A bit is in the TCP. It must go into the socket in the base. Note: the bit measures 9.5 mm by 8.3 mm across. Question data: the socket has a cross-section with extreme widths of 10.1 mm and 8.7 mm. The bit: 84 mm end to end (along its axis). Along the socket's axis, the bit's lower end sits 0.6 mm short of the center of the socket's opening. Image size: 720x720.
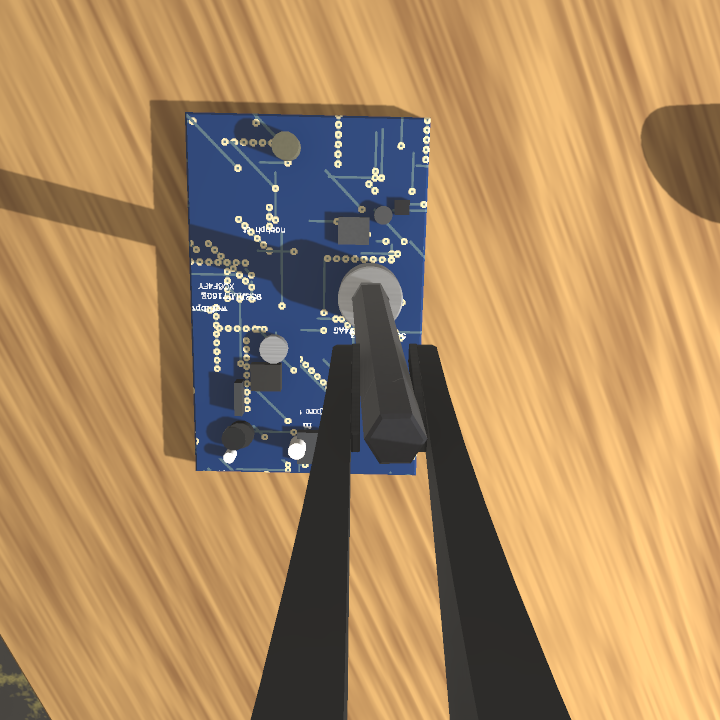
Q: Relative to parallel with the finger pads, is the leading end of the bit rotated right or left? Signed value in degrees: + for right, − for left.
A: -2

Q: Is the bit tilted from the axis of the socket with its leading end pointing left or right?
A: left

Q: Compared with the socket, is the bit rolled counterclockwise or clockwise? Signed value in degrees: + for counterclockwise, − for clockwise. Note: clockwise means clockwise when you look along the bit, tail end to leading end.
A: 1

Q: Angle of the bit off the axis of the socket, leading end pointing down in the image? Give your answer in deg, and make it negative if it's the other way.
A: -7

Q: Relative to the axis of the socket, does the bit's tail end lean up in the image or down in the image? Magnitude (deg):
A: down, 7°

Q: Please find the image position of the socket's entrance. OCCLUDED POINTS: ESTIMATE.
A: (370, 299)

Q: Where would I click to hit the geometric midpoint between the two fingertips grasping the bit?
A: (384, 351)

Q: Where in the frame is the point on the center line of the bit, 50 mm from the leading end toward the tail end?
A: (382, 363)

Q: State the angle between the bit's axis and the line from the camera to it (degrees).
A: 15°

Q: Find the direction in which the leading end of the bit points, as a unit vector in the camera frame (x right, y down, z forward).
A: [-0.03, -0.33, 0.94]

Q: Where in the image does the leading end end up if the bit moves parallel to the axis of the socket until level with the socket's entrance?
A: (370, 299)
